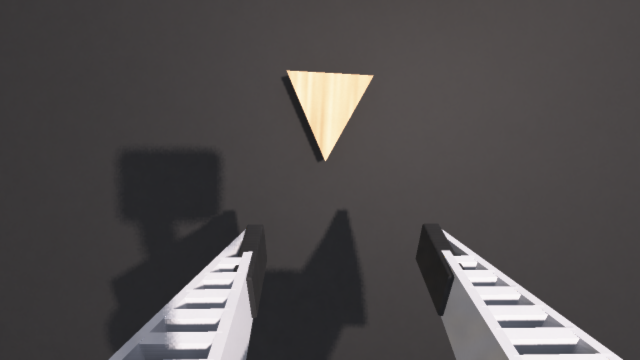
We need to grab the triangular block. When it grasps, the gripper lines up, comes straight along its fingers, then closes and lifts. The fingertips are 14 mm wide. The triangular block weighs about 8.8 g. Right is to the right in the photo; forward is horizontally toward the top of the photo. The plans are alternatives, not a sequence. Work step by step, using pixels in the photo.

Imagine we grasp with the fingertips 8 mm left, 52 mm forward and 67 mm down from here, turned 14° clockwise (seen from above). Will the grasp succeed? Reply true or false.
Open fingertips: [268, 93] and [365, 119]
Their height above the table: 13 mm
Way in: clear.
The fingers overlap it by 4 mm from their tips.
They meet a corner or a slope.
That's too steep for friction to hold.
Answer: false

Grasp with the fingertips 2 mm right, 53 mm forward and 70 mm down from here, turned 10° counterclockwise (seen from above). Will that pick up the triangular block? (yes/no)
Open fingertips: [287, 111] and [385, 94]
Their height above the table: 9 mm
Way in: clear.
The fingers overlap it by 8 mm from their tips.
Width at the pads: 38 mm
Once gripped, the pads press on it about 25° from head-on.
Weight: about 8.8 g
Center of mass: [328, 104]
The pads can hold that.
Answer: yes
